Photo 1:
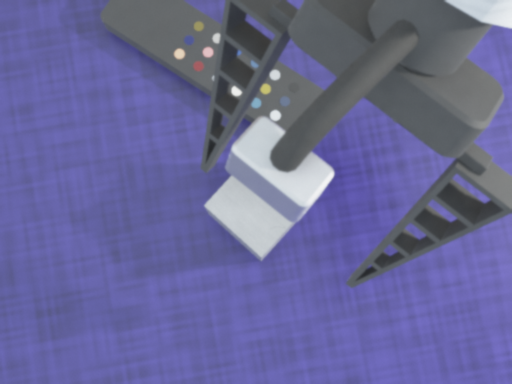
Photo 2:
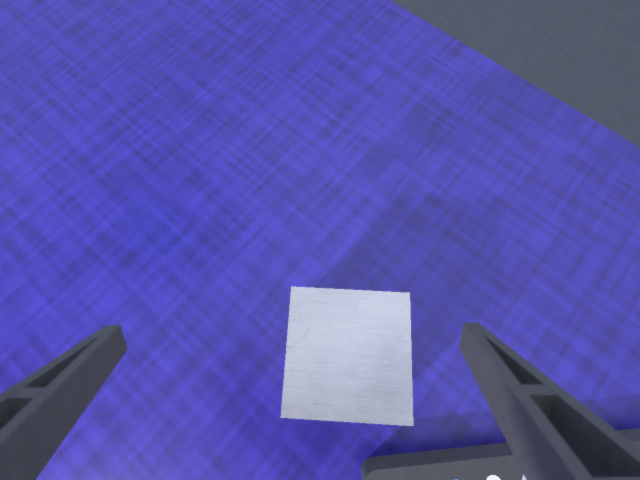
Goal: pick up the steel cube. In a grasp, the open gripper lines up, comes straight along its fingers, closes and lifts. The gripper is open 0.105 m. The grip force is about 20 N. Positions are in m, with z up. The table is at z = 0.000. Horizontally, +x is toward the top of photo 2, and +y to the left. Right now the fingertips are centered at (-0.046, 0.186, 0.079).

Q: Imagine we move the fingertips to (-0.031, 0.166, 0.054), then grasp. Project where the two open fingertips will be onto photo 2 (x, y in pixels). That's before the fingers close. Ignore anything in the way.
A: (216, 298) and (481, 295)

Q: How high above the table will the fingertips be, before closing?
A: 0.054 m

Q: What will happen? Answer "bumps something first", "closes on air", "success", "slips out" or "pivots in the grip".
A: closes on air

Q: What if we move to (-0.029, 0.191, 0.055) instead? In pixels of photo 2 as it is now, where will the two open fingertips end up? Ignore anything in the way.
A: (155, 293) and (419, 291)

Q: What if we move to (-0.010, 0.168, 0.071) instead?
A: (203, 236) and (489, 233)

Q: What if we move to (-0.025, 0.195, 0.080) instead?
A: (108, 271) and (427, 268)
